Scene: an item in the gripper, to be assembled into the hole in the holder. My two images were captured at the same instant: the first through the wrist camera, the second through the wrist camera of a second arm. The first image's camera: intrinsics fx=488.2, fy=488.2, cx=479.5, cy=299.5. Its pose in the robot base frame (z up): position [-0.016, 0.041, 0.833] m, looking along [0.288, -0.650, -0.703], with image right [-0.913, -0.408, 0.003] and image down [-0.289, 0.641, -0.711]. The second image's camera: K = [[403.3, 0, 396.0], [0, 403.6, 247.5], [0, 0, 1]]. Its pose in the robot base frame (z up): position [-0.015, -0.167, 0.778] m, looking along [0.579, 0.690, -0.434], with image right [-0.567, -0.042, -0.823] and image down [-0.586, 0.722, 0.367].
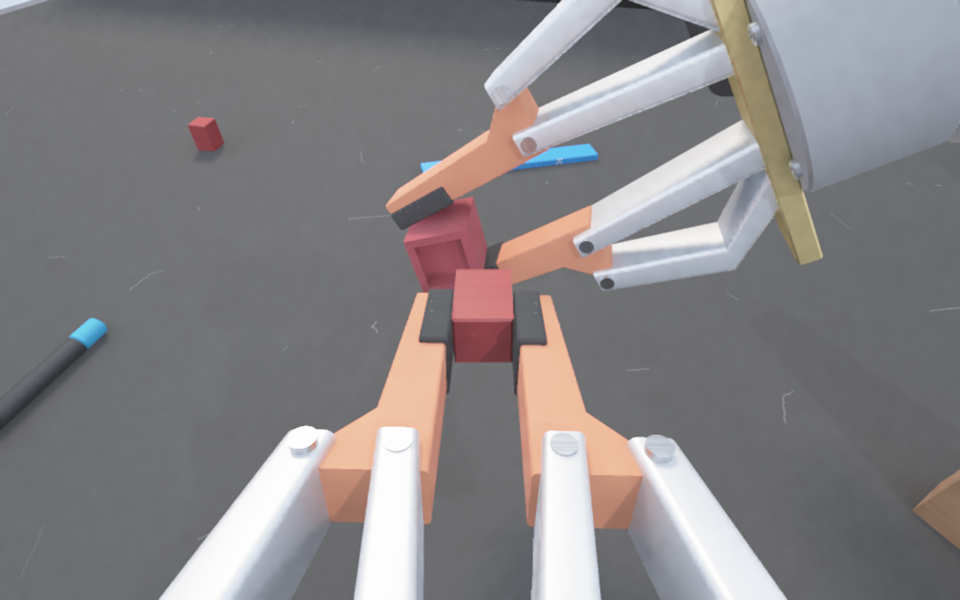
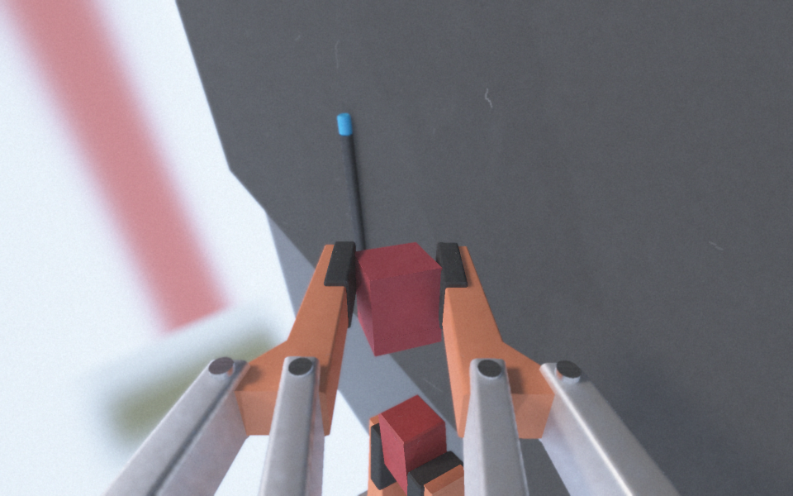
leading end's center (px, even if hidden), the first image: (484, 290)
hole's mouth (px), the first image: (444, 263)
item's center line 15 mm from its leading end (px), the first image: (483, 325)
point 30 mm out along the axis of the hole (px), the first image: (429, 323)
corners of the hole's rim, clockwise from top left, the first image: (414, 247), (460, 238), (473, 279), (428, 287)
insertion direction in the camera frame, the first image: [0.07, -0.59, 0.80]
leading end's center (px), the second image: (411, 416)
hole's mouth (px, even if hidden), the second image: (397, 329)
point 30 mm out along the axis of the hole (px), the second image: (400, 404)
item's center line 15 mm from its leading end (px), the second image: (414, 454)
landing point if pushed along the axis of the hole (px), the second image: (409, 359)
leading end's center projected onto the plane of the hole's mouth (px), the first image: (488, 251)
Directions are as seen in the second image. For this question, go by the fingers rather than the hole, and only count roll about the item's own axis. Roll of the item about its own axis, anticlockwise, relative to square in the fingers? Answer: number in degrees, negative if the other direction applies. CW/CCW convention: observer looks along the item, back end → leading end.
+2
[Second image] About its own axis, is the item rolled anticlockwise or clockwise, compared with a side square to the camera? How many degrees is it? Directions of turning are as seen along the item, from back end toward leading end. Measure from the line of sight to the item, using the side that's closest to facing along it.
29° clockwise
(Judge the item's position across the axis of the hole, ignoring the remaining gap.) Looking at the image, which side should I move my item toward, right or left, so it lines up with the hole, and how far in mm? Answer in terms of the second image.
Left, 3.1 mm
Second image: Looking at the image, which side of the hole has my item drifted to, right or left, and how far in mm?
Right, 3.1 mm
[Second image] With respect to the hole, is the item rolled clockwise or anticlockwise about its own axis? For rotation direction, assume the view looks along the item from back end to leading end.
clockwise
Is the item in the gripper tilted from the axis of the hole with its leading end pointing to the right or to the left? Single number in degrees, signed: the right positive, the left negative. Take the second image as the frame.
-3
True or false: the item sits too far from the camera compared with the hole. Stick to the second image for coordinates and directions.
False
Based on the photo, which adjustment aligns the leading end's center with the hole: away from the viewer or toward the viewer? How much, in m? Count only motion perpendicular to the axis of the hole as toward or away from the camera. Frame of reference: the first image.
0.0074 m away
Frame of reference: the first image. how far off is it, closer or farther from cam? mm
closer, 7.4 mm
